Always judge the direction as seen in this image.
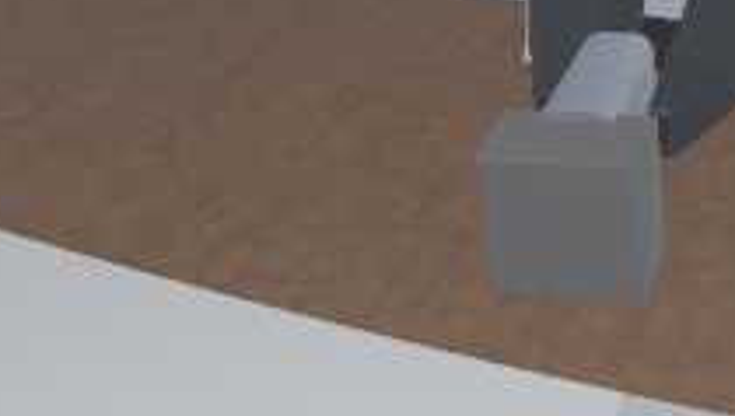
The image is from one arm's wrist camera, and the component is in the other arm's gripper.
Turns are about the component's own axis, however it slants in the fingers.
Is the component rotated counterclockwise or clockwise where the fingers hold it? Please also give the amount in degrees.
7° counterclockwise
